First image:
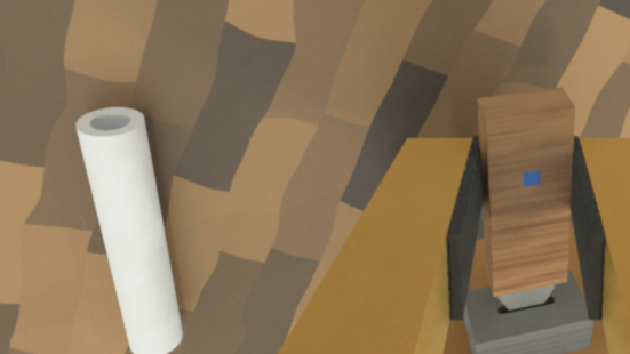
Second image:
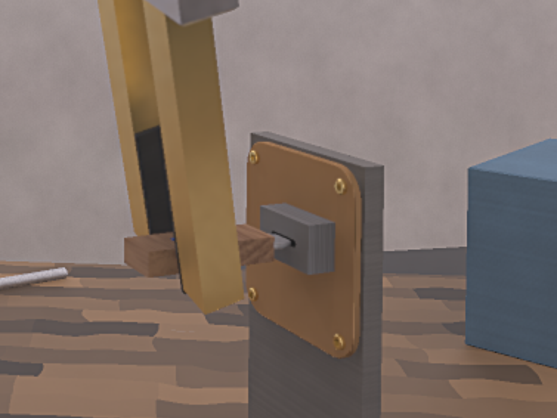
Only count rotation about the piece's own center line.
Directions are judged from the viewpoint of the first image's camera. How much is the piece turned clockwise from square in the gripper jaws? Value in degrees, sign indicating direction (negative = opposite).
-15

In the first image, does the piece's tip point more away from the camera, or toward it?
away
